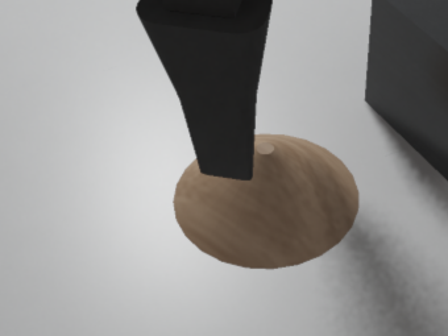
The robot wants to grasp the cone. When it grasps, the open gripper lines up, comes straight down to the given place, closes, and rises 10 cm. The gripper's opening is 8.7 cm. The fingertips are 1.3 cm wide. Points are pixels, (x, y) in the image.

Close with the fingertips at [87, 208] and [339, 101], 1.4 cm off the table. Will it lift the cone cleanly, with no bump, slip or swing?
No.
